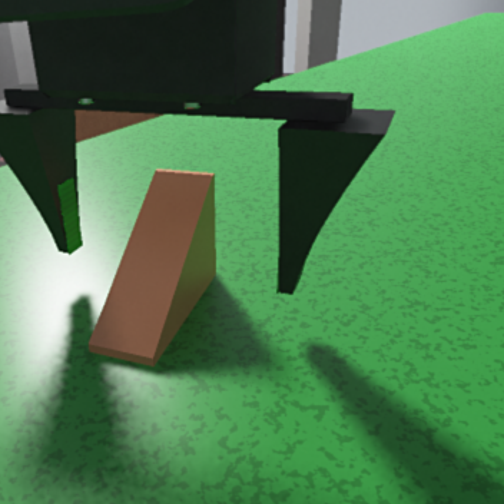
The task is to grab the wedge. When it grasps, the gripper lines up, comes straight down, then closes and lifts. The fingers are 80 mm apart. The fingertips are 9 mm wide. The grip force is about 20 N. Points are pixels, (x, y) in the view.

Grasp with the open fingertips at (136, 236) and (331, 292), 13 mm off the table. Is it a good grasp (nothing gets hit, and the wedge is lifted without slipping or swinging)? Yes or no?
Yes
